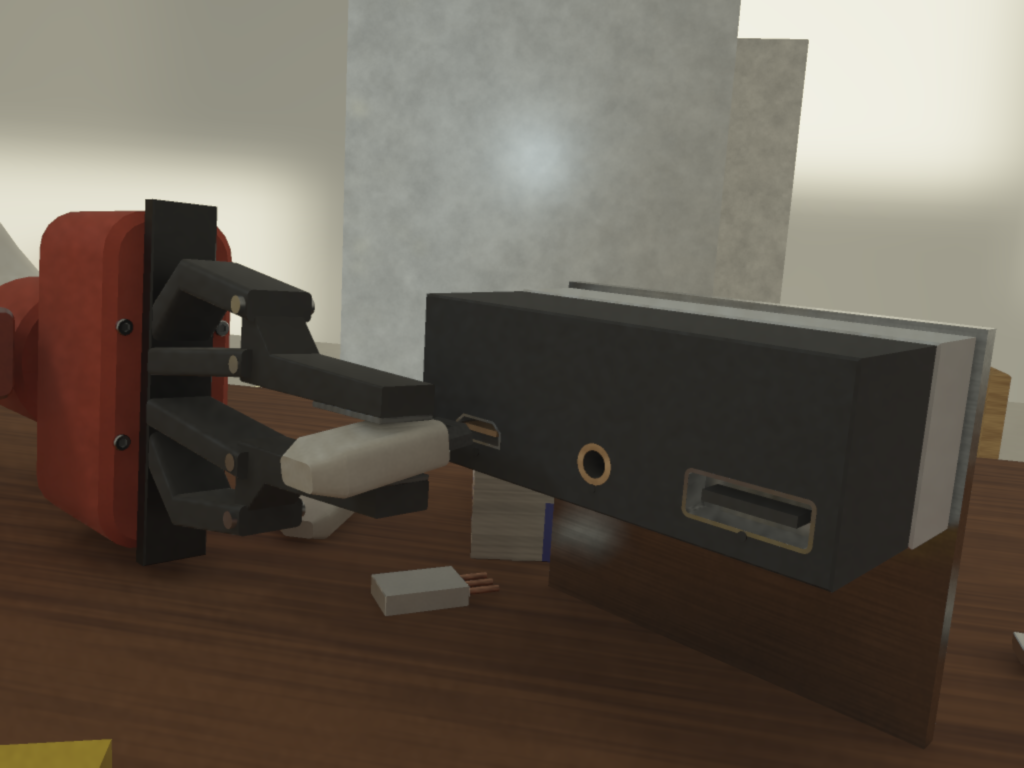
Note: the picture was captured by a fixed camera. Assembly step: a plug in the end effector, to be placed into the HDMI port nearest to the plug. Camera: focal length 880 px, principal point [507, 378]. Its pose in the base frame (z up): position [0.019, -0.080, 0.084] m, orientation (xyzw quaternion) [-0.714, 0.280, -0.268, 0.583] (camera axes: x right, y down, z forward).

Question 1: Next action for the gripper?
Tilt the plug's back end 5° toward the top of the picture, pivoting on its tip. Roll it 2° clockwise, as seen from its back end. Move the plug 1.2 mm toward the bottom of the picture. Then guide it straight in.
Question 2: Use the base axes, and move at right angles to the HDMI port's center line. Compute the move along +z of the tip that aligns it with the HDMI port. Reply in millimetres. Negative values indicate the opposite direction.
-1.3
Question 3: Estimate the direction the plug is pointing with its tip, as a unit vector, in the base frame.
[1.00, 0.00, 0.09]
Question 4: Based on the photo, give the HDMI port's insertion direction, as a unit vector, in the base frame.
[1.00, 0.00, 0.00]
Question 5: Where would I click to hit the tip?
[452, 429]
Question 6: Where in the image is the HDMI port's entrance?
[477, 430]
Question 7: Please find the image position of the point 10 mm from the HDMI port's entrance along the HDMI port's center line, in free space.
[446, 435]
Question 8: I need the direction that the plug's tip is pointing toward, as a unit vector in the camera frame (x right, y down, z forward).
[0.70, -0.18, 0.69]
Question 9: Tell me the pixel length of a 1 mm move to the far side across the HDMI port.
2.8
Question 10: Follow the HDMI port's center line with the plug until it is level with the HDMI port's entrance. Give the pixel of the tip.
[477, 424]
